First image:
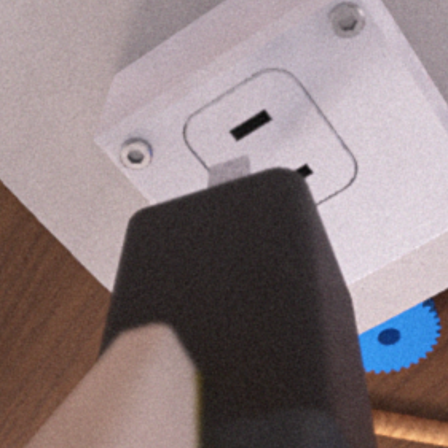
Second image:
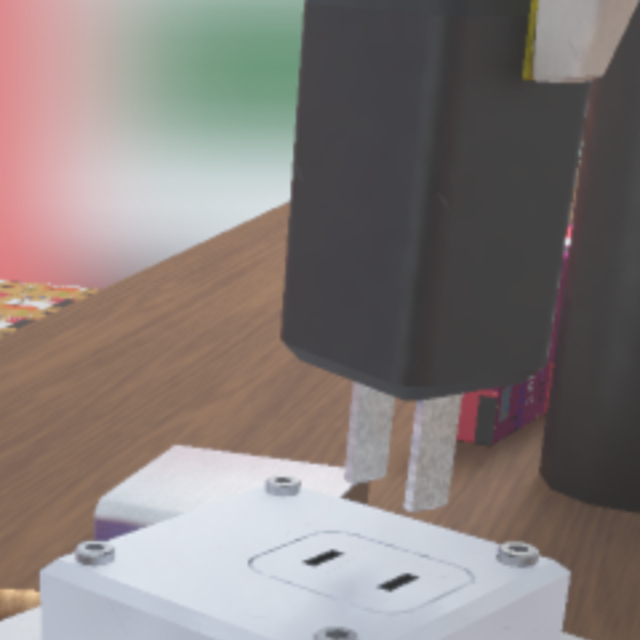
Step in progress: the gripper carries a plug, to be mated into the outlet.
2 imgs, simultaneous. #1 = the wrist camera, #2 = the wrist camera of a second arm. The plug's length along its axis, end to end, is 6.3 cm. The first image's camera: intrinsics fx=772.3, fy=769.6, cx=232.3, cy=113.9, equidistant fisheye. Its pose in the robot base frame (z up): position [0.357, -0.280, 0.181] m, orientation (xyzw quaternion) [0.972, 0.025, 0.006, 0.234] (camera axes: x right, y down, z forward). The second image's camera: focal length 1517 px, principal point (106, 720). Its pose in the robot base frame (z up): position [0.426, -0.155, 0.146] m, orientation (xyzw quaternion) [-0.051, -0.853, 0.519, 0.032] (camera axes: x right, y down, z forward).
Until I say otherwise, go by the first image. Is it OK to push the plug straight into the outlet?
Not yet. Turn the plug 14° counterclockwise, as seen from its back end. Move the plug 5.0 mm right and 1.9 mm toward the camera. Then guide it straight in.
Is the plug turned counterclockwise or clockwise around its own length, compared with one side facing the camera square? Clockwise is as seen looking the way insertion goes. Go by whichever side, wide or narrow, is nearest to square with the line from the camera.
Counterclockwise
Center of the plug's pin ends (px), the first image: (244, 195)
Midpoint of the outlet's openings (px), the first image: (272, 152)
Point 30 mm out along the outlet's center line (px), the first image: (281, 262)
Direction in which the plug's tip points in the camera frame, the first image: [0.01, -0.44, 0.90]
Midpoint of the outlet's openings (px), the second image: (360, 569)
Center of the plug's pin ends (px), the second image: (394, 493)
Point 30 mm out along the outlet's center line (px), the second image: (378, 352)
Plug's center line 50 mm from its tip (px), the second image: (438, 101)
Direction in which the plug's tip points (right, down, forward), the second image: [-0.02, 0.88, 0.47]
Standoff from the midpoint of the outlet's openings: 10.0 mm
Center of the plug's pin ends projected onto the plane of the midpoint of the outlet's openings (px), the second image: (388, 561)
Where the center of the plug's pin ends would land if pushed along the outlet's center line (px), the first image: (243, 163)
